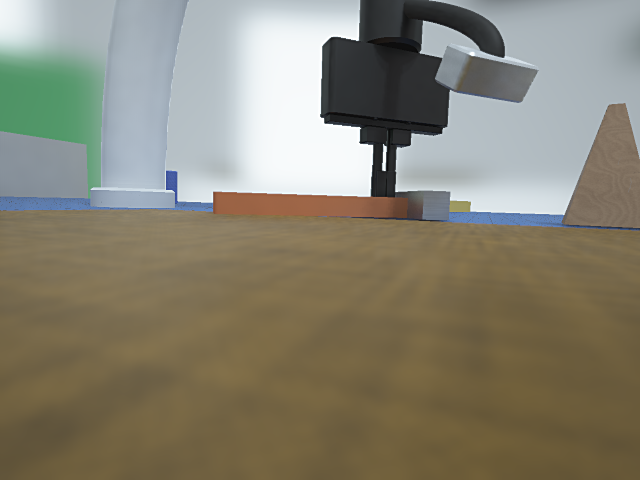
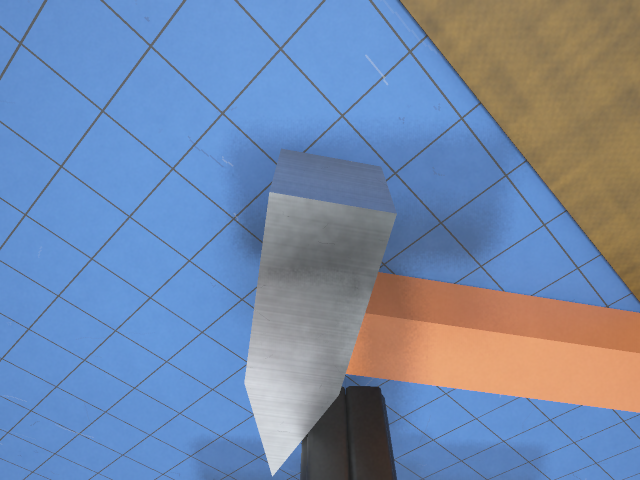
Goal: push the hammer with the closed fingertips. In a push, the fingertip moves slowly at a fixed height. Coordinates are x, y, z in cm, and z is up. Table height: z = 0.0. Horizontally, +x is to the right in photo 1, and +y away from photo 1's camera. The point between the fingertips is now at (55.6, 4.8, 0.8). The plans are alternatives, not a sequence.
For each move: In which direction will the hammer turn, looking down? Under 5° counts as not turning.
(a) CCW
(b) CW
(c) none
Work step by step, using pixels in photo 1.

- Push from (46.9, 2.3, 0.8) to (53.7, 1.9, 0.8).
Center of mass: (405, 204)
Path: (286, 204) to (364, 207)
The line of the push goes through the center of mass.
The fingertip meets that side 75° from head-on, so it slides along it, and the force ends up right of the center of mass.
That turns it counterclockwise.
Answer: a

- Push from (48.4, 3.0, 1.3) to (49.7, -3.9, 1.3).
Center of mass: (405, 204)
Path: (303, 198) to (317, 198)
Looking along the push, its line passes 8.3 cm right of the center of mass.
Pushing on the right turns it counterclockwise.
Answer: a

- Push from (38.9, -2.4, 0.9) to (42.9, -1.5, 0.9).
Center of mass: (405, 204)
Path: (172, 200) to (228, 201)
The line of the push goes through the center of mass.
That leaves almost no lever to turn it.
Answer: c

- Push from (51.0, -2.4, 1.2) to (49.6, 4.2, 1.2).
Center of mass: (405, 204)
Path: (335, 201) to (317, 201)
Looking along the push, its line passes 6.8 cm left of the center of mass.
Pushing on the left turns it clockwise.
Answer: b

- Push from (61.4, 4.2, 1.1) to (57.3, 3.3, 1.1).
Center of mass: (405, 204)
Path: (446, 205) to (403, 204)
Looking along the push, its line passes 1.6 cm right of the center of mass.
Pushing on the right turns it counterclockwise.
Answer: a
